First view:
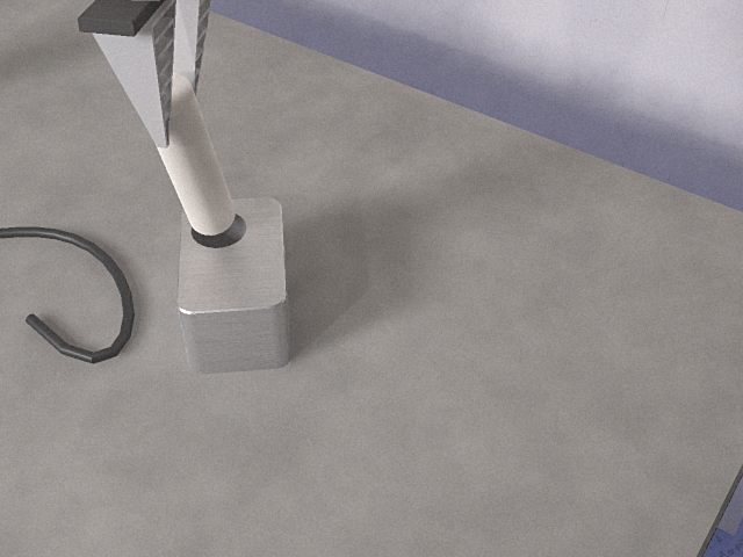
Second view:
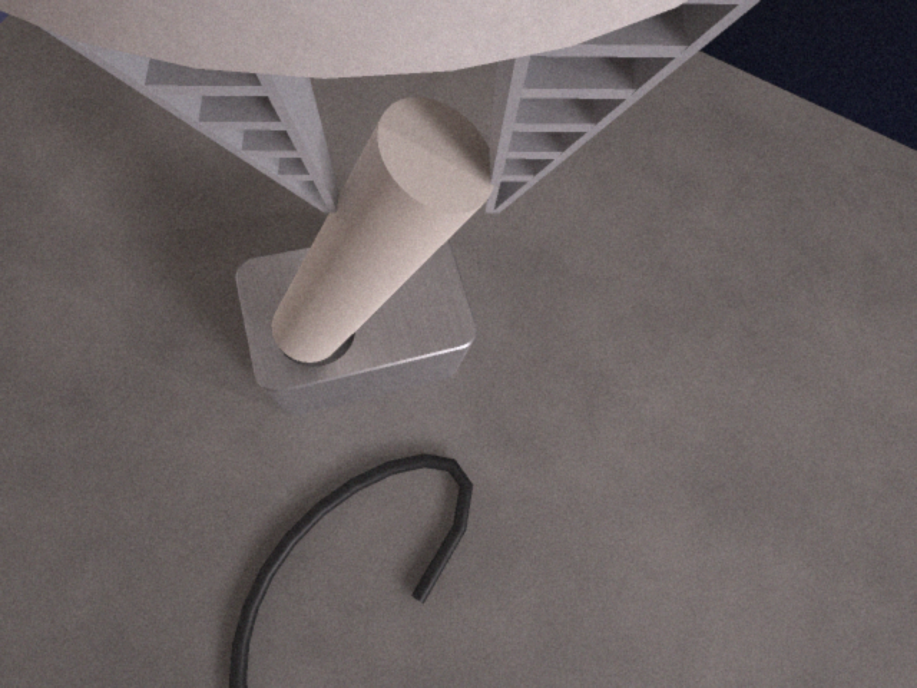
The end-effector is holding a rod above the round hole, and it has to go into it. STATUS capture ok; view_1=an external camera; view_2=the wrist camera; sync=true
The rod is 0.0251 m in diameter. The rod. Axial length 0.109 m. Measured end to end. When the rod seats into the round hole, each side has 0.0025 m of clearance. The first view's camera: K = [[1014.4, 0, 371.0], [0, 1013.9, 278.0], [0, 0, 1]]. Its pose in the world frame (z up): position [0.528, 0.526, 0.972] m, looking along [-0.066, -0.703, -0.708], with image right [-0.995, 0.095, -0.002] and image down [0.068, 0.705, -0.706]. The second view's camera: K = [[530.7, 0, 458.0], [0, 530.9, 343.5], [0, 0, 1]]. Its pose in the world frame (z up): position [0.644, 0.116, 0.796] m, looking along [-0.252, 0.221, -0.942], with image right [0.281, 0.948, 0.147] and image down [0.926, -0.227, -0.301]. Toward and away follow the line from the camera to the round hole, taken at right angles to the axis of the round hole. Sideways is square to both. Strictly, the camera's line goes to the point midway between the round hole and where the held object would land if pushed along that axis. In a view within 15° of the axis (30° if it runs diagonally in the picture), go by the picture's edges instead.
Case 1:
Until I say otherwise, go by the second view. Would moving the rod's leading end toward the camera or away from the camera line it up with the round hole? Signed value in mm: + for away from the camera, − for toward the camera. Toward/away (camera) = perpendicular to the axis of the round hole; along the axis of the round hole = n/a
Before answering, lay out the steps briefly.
The second view: tip at (307, 329), round hole at (315, 328)
The first view: tip at (212, 214), round hole at (218, 229)
Let g be the gap along the axis, d the offset away from the second view's camera, and s the offset to the right in the second view
s ≈ -2.6 mm
In the second view it looks 0.6 mm out along the axis: 0.34 g + 0.94 d + 0.02 s = 0.6
In the first view it looks 8.2 mm out along the axis: 0.75 g - 0.01 d - 0.67 s = 8.2
Solving: g = 8.6 mm, d = -2.4 mm
Answer: 2.4

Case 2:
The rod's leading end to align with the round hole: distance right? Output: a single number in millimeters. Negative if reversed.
2.6

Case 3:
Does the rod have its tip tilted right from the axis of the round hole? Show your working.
Tip at (307, 329)
50 mm back along its center line: (348, 275)
If it were straight, that would be at (286, 269)
The difference has a component of 57.5 px right
At about 3.65 px/mm, that's 57.5 / 3.65 = 15.8 mm
Its tail end leans asin(15.8 / 50) = 18° that way, so its tip points left
Answer: No
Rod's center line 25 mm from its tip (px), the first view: (202, 191)
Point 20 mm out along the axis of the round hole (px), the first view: (214, 201)
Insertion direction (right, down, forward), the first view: [0.00, 0.71, 0.71]
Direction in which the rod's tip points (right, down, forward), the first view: [0.05, 0.43, 0.90]
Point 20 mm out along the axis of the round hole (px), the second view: (309, 309)
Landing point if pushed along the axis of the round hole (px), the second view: (310, 336)
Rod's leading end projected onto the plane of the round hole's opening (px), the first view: (213, 226)

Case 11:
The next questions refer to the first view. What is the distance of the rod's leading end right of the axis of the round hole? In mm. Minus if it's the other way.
-2.4

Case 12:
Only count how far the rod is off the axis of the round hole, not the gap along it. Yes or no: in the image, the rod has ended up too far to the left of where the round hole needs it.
Yes
